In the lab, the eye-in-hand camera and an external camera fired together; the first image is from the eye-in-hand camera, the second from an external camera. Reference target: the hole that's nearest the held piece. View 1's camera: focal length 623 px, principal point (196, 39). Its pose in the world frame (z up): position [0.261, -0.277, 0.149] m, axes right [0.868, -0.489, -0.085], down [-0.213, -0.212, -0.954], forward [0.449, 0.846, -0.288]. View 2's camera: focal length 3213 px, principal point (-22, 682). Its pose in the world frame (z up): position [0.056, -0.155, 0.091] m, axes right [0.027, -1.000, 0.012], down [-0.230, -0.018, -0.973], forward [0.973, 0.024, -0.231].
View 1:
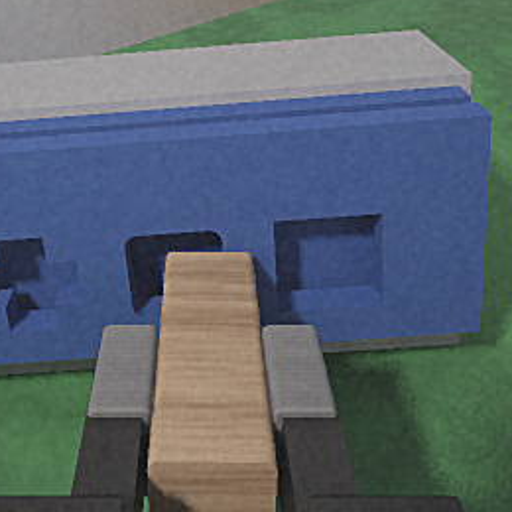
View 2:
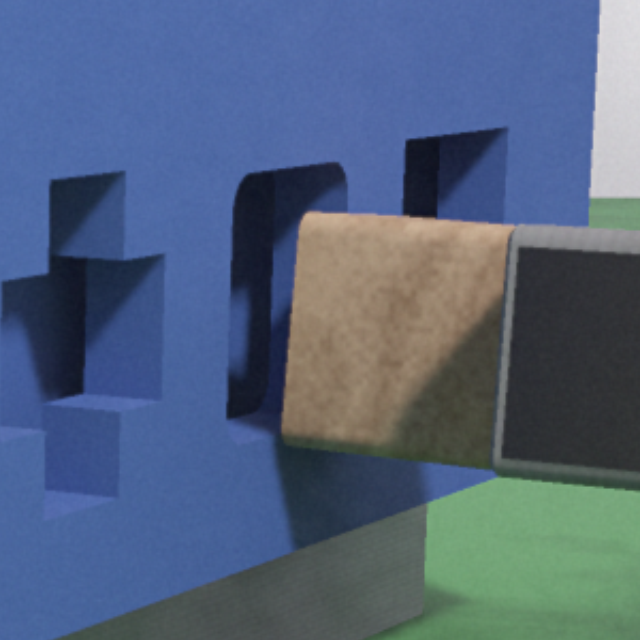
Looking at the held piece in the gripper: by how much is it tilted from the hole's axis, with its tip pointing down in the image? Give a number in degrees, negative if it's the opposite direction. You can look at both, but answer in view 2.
-1
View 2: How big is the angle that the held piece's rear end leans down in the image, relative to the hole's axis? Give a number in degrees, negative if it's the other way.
1
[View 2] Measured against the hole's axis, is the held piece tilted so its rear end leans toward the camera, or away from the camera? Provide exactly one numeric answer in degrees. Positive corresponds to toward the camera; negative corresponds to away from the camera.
1
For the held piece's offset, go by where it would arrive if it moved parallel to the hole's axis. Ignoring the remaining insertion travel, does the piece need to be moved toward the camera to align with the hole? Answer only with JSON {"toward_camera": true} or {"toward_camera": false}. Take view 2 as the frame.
{"toward_camera": true}
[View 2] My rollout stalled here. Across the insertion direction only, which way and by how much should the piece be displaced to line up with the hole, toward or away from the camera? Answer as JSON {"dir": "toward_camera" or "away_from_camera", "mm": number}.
{"dir": "toward_camera", "mm": 7.1}
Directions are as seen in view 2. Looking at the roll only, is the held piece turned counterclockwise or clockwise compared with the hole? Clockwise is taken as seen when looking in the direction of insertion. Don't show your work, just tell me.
clockwise
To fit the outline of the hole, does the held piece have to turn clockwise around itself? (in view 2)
no
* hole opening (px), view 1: (176, 275)
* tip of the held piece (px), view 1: (209, 287)
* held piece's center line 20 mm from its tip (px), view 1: (210, 363)
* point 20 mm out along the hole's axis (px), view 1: (173, 346)
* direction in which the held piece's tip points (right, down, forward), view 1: [0.01, -0.31, 0.95]
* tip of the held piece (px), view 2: (340, 328)
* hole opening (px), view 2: (288, 300)
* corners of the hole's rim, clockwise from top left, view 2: (233, 174), (349, 159), (339, 416), (225, 449)
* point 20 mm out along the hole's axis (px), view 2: (531, 319)
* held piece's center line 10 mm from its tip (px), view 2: (456, 340)
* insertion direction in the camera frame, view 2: [-0.86, -0.13, 0.50]
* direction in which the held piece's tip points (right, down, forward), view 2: [-0.85, -0.15, 0.50]
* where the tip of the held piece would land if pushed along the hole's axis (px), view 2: (324, 327)
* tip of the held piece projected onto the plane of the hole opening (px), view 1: (209, 283)
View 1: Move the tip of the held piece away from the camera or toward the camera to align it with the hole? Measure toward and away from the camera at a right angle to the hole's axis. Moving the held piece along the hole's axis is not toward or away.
toward
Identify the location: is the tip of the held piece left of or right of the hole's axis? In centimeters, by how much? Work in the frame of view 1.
0.70 cm right
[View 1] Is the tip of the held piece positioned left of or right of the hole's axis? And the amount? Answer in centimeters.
0.70 cm right
